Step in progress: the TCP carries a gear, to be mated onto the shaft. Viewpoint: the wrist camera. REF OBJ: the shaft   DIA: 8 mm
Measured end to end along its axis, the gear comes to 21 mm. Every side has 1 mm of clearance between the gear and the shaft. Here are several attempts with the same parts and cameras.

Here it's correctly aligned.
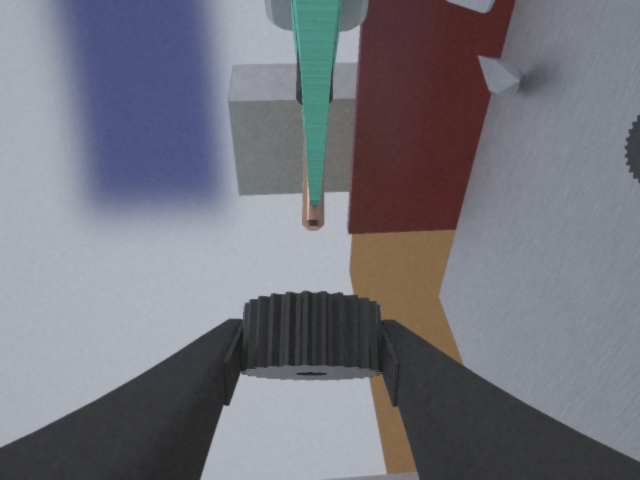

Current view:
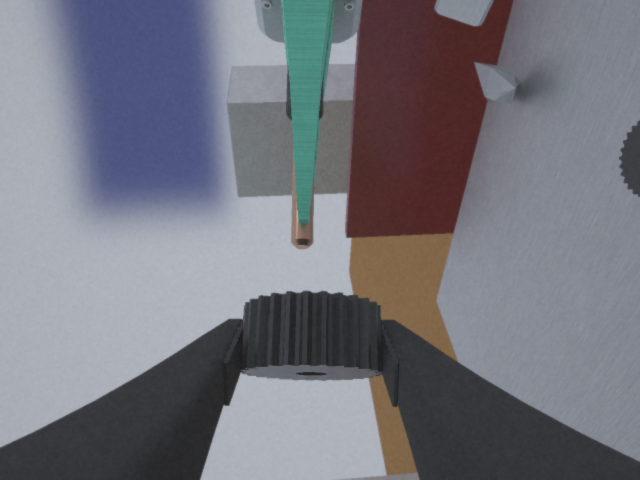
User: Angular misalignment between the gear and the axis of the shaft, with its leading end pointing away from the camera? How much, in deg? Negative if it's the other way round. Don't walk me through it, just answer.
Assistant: 0
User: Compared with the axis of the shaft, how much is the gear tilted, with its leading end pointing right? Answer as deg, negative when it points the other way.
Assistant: 1
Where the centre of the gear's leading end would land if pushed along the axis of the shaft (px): [313, 245]

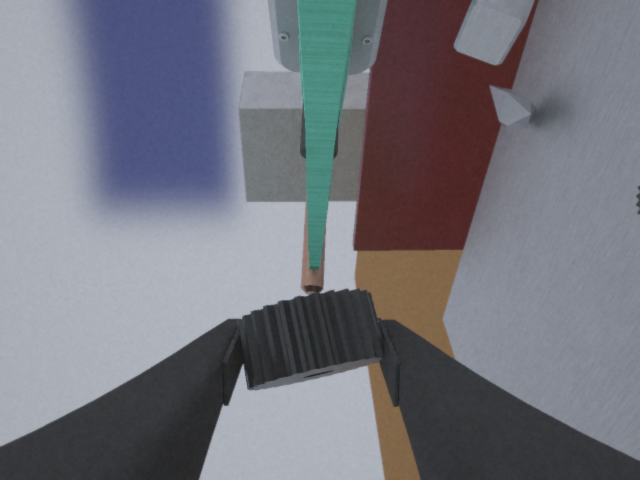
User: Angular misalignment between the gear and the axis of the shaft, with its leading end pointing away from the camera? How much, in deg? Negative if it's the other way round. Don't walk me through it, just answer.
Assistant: -2
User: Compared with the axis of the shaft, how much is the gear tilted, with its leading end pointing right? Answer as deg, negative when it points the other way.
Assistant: -15
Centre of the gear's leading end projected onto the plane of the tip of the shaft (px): [305, 289]

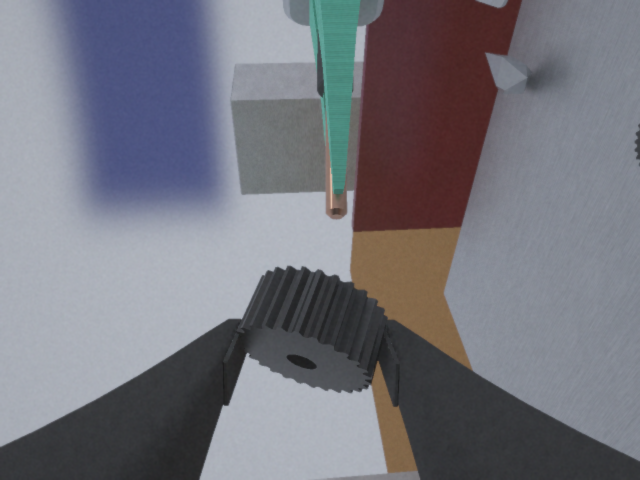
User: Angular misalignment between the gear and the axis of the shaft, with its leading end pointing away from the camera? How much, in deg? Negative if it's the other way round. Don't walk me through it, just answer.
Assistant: 13
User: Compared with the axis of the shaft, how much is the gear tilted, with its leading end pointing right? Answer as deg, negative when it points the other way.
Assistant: 18
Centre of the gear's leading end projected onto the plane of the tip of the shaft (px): [322, 217]

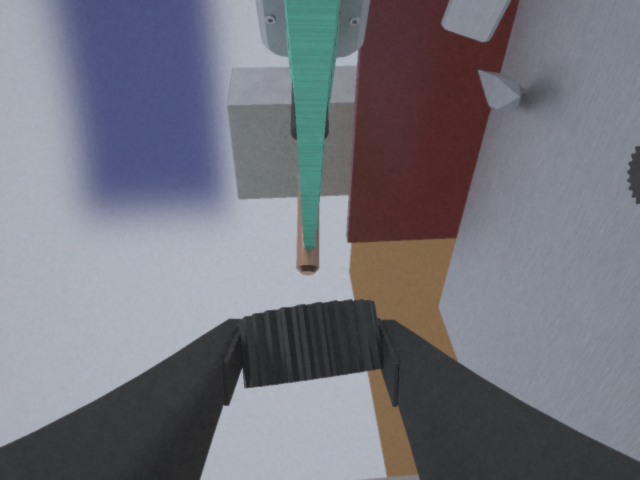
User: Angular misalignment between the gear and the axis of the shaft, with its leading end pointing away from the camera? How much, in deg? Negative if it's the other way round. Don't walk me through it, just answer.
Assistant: -6
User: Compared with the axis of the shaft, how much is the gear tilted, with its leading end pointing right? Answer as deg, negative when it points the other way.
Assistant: -8
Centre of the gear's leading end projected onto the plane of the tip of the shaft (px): [307, 271]

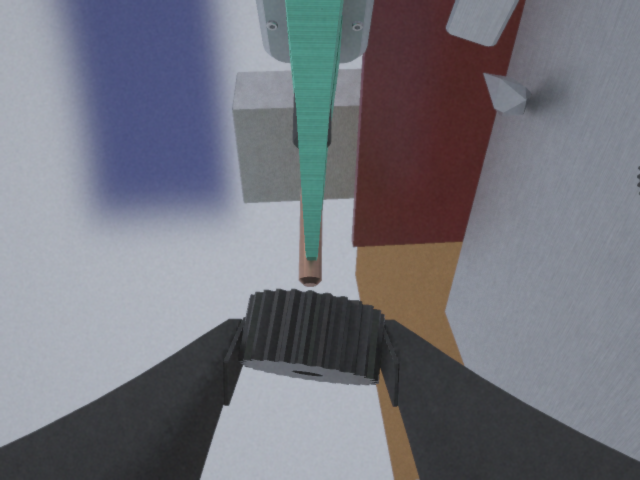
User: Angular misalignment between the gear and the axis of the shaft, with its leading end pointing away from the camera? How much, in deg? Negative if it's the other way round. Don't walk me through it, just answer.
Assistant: 0
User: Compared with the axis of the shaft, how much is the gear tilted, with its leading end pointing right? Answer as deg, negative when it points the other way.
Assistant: 8
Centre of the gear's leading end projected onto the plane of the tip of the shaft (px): [316, 286]

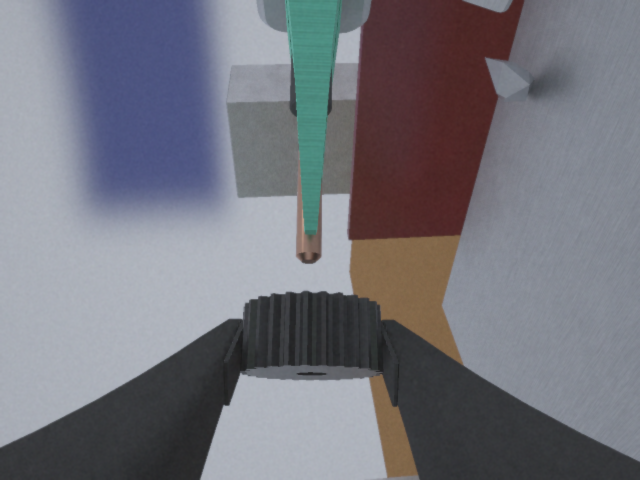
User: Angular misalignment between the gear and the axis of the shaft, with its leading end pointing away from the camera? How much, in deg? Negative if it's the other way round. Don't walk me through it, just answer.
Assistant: 0
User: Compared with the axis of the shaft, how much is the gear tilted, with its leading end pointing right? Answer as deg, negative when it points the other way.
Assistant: 0
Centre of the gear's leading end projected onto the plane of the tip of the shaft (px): [312, 278]
